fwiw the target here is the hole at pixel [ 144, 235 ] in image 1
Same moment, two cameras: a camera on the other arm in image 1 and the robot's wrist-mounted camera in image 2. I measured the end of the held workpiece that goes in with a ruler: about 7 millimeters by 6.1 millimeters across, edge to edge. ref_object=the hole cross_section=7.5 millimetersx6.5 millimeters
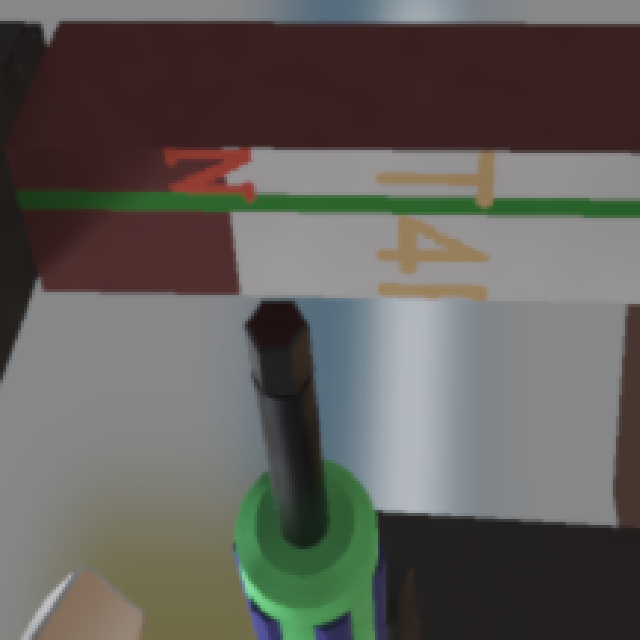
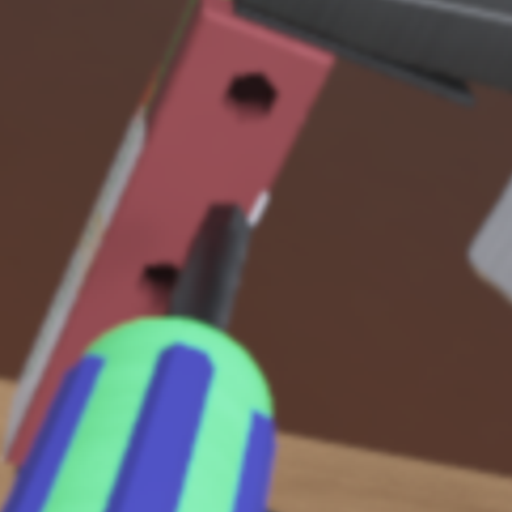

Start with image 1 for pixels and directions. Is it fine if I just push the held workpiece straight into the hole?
Not yet. Tilt the held workpiece's tail end 9 degrees towards the camera, pivoting on its tip. Shift the held workpiece 12 mm left and 6 mm away from the camera. Then push it straight in.
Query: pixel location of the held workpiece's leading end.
(275, 323)
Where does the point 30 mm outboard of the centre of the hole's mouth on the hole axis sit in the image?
(177, 411)
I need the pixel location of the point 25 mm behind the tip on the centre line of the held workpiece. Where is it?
(291, 429)
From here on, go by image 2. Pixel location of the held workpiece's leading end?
(225, 224)
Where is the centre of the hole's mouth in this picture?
(250, 97)
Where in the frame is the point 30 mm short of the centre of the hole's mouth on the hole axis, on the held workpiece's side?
(262, 183)
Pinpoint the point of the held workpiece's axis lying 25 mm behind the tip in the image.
(203, 296)
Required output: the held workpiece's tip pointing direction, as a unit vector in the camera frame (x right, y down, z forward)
[0.27, -0.45, 0.85]
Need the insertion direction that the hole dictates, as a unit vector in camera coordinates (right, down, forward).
[0.13, -0.51, 0.85]
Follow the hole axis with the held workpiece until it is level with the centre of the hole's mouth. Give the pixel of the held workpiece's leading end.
(222, 193)
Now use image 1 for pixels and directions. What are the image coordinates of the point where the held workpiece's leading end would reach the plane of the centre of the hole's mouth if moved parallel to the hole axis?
(268, 254)
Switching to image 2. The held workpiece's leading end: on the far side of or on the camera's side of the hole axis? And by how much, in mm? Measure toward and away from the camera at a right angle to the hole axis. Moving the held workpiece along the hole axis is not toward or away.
12 mm to the far side
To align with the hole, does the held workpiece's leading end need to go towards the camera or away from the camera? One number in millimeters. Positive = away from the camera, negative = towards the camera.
-12
